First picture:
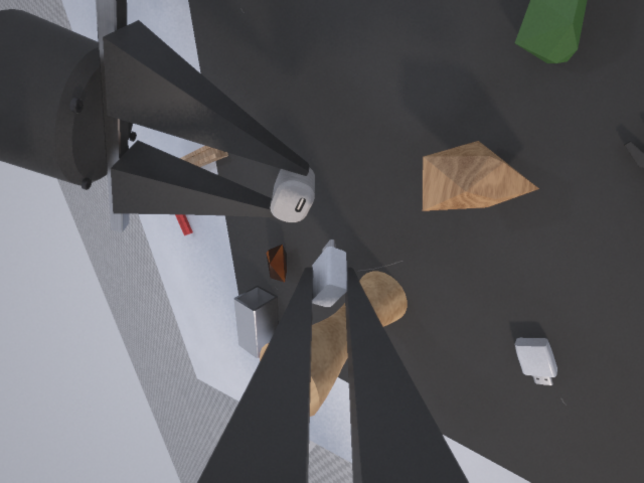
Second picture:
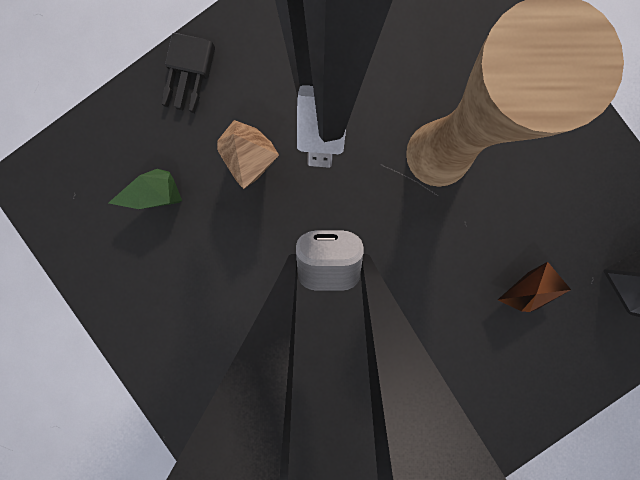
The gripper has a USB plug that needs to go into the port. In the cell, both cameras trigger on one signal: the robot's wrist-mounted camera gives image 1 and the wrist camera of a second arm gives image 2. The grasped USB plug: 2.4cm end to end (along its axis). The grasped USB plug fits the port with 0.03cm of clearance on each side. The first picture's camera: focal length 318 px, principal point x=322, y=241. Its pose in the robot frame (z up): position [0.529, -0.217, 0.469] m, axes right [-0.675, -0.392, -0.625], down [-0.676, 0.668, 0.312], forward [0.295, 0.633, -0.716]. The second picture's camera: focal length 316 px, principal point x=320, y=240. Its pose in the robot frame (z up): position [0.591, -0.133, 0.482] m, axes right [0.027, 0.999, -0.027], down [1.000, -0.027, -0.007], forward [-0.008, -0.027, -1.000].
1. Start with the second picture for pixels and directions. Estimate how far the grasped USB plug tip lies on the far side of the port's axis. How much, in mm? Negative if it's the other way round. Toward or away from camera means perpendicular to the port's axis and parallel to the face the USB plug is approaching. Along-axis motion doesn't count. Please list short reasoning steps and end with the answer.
The second picture: tip at x=319, y=165, port at x=325, y=237
The first picture: tip at x=328, y=245, port at x=300, y=205
Let g be the gap along the axis, d the offset away from the second picture's camera, and s the offset to the right in the second picture
s ≈ -2.4 mm
In the second picture it looks 24.5 mm out along the axis: 0.7 g + 0.71 d + 0.01 s = 24.5
In the first picture it looks 12.8 mm across the axis (right is positive): 0.95 d - 0.3 s = 12.8
Solving: g = 22.1 mm, d = 12.7 mm
So: 12.7

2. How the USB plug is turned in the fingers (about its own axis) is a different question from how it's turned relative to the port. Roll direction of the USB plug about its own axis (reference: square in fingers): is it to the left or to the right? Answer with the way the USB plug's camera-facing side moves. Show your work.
Across its tip, its midline runs from x=307, y=164 to x=331, y=166
Square in the fingers, that would run from x=308, y=167 to x=330, y=163
So it's rolled about 26° to the left
So: Left

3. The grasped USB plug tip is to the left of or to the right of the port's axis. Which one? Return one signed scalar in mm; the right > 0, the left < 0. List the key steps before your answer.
Tip at x=319, y=165, port at x=325, y=237
Gap along the axis ≈ 22.0 mm
Pushed straight in, it lands at x=319, y=214
Its miss has a component of 6.4 px to the left
Scale that way ≈ 2.65 px/mm
Offset = 6.4 / 2.65 = 2.4 mm
So: -2.4
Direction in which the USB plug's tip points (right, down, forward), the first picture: [0.02, -0.75, 0.66]
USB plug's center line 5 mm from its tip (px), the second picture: x=320, y=152
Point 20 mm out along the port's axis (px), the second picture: x=326, y=192
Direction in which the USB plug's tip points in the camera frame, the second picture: [-0.05, 0.70, 0.71]
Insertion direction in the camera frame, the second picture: [0.00, 0.70, 0.72]
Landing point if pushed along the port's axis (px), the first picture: x=328, y=210
